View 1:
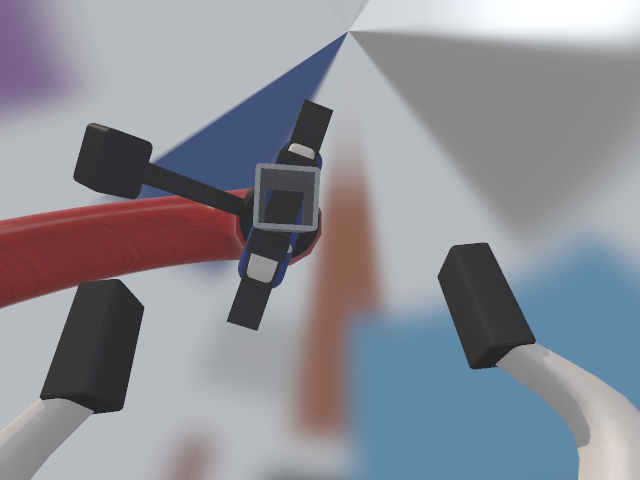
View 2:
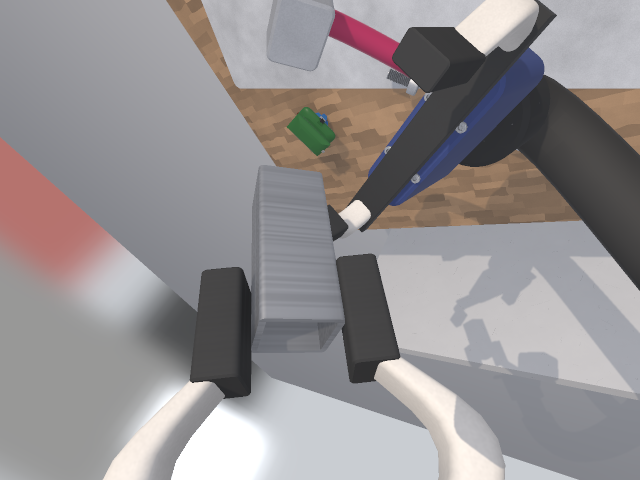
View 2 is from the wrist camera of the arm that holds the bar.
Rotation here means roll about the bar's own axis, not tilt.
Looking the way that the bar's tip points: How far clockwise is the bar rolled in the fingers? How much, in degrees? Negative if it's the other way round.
16
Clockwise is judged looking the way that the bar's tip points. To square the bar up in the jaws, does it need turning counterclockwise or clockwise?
counterclockwise
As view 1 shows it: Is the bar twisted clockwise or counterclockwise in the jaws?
counterclockwise
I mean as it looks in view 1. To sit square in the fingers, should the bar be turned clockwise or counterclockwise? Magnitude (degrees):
16 degrees clockwise
